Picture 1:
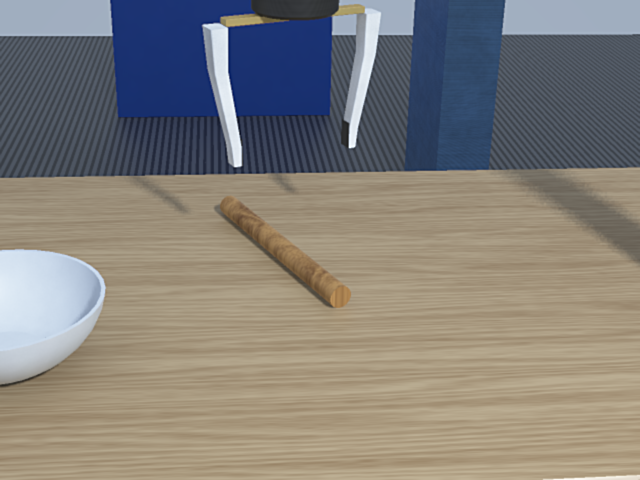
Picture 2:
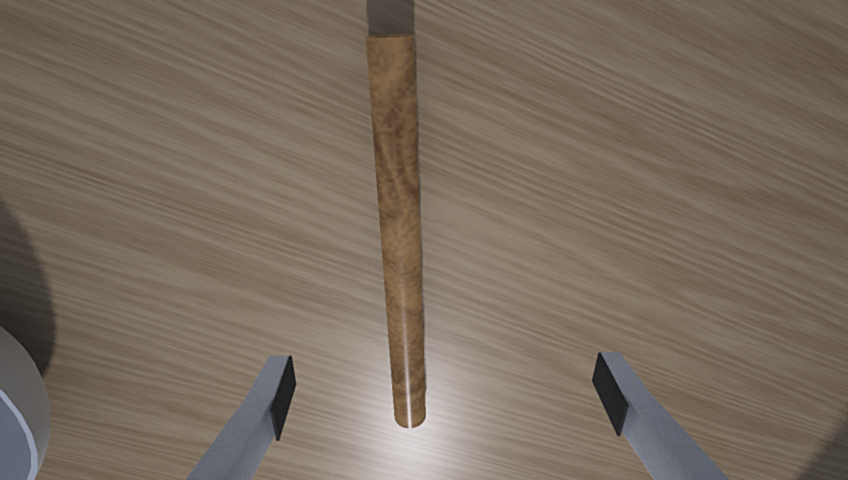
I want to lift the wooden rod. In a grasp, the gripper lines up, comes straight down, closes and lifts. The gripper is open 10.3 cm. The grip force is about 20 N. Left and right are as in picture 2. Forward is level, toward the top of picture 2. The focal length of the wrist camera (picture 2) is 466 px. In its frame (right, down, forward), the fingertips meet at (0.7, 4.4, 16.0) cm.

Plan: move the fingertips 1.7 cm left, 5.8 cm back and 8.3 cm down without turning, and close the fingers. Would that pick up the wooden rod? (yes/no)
yes

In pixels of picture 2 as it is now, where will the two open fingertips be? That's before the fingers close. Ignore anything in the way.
(310, 344) and (495, 342)
